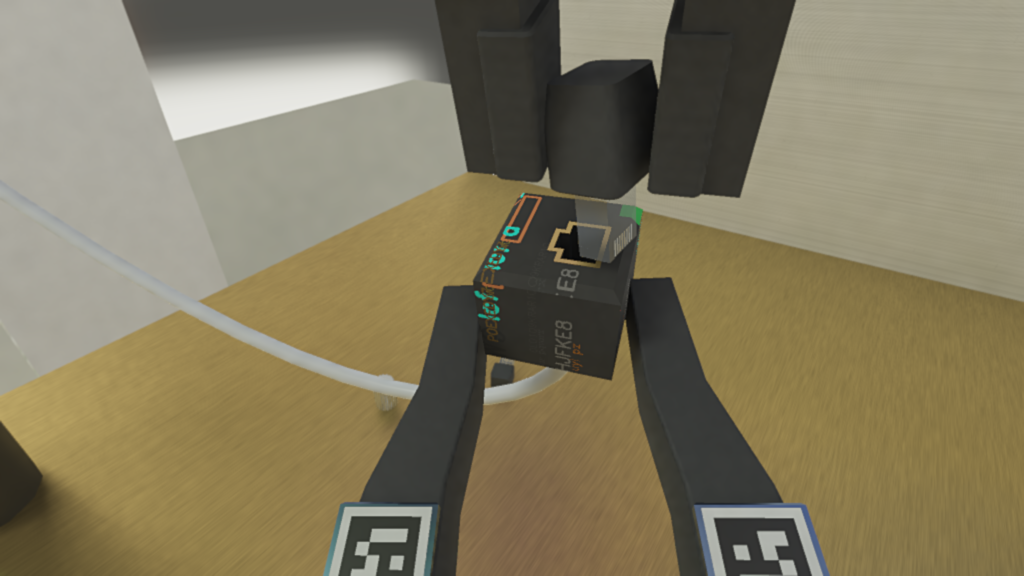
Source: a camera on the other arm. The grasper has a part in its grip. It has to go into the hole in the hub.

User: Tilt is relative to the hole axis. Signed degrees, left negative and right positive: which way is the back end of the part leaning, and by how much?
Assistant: -7°

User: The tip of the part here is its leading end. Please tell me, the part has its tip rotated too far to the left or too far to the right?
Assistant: Too far to the right.

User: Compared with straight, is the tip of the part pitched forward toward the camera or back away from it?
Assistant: The tip is pitched forward toward the camera.

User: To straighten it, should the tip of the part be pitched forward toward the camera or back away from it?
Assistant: The tip should be pitched back away from the camera.

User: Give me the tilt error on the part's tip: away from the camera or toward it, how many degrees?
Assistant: Toward the camera, 7°

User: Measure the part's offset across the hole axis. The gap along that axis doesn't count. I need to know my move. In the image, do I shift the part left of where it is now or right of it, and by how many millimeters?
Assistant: Left of it, 5.2 mm

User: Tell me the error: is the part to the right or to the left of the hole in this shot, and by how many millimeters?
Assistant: To the right, 5.2 millimeters

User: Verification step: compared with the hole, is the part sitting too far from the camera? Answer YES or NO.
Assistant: NO

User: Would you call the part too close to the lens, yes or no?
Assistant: Yes

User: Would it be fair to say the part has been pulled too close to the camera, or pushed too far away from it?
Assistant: pulled

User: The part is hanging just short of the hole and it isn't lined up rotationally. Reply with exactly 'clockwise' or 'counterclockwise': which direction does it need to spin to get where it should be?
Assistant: counterclockwise
